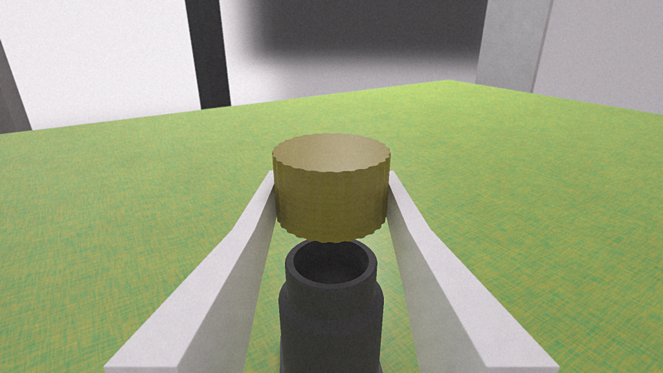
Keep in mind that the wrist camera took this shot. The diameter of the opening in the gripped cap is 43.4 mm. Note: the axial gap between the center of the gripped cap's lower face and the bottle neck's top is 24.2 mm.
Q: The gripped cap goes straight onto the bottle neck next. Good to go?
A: Yes. It's lined up and straight, so slide it straight on.
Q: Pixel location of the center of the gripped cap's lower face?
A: (331, 212)
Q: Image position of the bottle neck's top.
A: (331, 259)
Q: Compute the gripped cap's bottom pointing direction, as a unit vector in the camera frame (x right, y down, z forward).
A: [0.00, 0.91, 0.42]
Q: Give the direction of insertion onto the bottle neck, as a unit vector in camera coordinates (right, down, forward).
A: [0.00, 0.91, 0.42]
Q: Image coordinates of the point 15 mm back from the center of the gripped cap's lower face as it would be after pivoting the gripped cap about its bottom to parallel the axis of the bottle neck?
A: (331, 181)
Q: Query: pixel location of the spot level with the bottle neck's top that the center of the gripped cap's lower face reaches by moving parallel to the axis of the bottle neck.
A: (331, 258)
